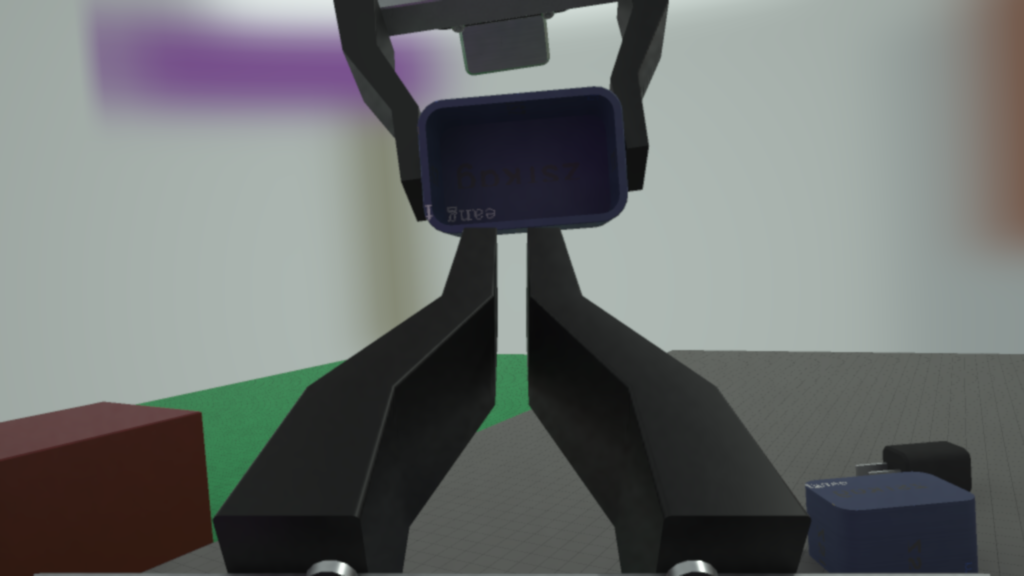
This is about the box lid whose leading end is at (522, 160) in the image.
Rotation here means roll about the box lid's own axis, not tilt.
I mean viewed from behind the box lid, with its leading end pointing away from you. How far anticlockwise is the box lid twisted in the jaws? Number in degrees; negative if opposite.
4
